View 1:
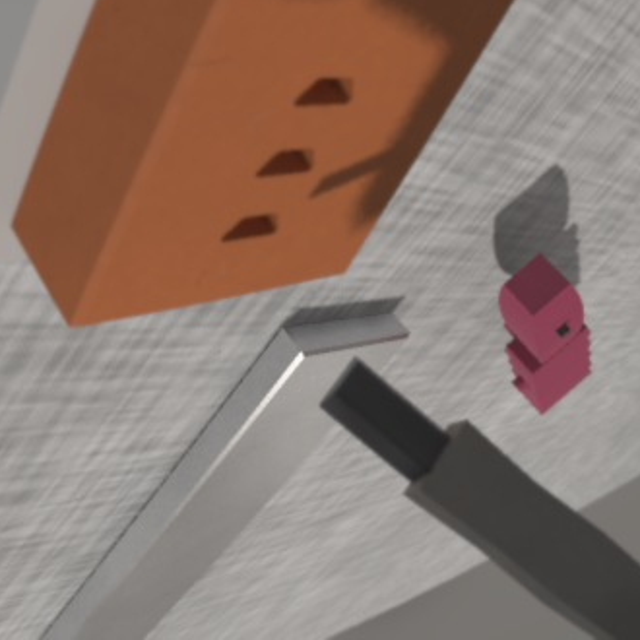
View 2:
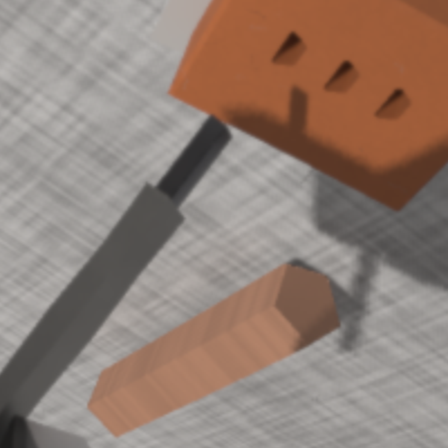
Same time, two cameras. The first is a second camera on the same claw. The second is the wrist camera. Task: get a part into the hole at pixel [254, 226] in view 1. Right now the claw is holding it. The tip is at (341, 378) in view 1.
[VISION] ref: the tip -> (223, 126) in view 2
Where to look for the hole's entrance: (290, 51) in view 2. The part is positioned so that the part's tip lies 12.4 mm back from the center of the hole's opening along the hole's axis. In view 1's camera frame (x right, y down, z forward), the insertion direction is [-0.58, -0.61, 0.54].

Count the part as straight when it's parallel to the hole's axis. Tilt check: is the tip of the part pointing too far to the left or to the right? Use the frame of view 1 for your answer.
left
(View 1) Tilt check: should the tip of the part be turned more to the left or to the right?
right
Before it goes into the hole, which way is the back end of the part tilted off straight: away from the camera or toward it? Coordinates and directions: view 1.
The back end is tilted 31° away from the camera.
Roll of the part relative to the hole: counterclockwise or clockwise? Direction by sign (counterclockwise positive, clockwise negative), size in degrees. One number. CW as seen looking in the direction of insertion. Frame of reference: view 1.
25
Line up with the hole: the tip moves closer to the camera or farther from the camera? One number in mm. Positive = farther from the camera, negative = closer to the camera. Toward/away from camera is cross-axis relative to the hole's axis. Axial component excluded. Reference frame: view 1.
-4
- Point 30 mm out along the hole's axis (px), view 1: (511, 542)
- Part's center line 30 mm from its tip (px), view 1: (617, 602)
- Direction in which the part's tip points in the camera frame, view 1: [-0.74, -0.67, 0.00]
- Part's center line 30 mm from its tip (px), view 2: (38, 363)
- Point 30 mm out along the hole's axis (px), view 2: (215, 276)
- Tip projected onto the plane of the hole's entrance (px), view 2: (253, 43)
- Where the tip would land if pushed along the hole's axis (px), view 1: (249, 259)
